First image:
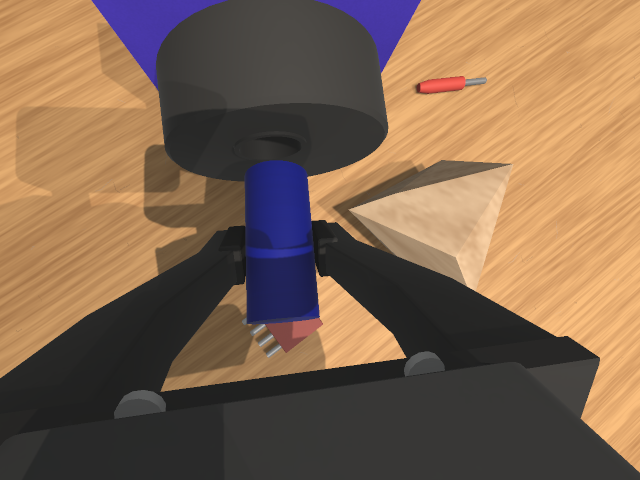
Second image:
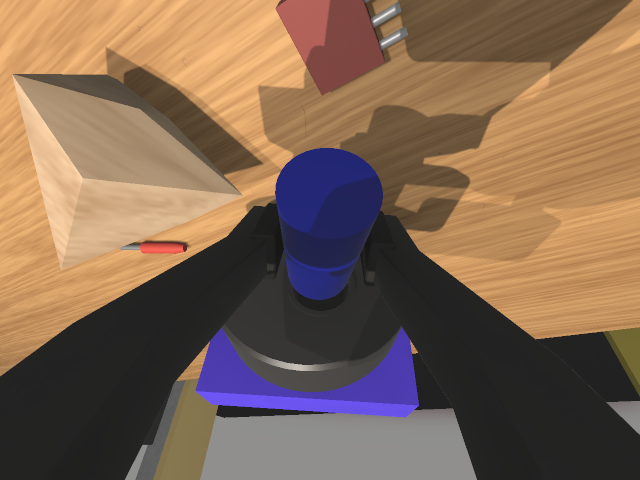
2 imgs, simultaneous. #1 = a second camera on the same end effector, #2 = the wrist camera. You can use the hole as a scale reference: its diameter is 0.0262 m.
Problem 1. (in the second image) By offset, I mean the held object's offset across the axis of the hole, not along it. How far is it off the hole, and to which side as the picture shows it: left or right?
0.8 mm to the left
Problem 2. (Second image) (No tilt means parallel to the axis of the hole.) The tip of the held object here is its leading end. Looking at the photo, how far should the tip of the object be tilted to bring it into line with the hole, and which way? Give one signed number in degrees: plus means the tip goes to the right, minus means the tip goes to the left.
3°
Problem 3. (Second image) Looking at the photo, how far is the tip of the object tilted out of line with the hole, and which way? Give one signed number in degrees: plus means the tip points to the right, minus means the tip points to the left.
-3°
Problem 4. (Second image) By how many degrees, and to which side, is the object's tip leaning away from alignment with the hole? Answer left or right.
3 degrees, left
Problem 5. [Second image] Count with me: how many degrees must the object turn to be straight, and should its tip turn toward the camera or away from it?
15 degrees, toward the camera.
